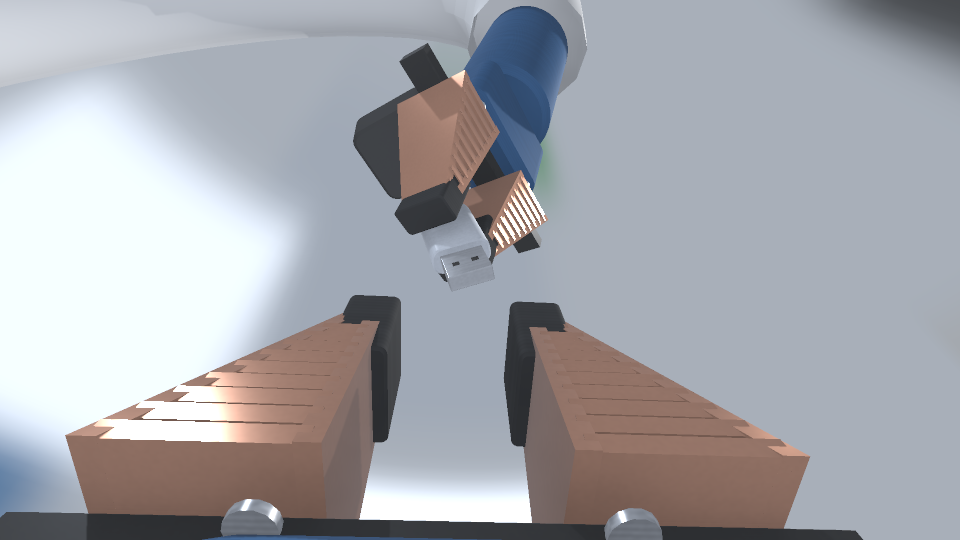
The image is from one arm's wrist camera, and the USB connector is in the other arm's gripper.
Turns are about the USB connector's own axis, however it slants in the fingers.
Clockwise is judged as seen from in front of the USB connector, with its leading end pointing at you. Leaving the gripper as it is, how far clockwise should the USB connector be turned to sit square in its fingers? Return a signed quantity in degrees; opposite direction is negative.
-19
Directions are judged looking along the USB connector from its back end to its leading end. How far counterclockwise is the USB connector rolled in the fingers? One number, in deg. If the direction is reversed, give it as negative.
+19
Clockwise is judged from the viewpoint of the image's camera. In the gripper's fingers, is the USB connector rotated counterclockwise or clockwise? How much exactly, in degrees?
Clockwise, 19°
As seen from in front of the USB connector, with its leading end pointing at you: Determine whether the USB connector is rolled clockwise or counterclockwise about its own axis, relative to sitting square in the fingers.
Clockwise
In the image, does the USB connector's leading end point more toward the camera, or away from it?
Toward
